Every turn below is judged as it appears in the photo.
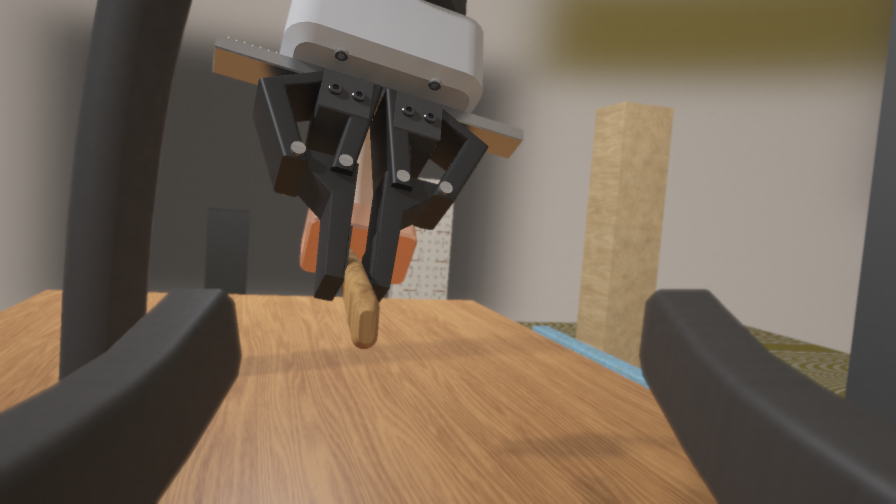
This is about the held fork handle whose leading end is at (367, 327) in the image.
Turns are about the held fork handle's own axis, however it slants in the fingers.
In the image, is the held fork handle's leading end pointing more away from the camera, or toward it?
Toward

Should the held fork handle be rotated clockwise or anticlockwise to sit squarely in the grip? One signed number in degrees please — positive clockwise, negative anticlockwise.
10

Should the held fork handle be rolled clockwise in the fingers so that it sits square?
Yes
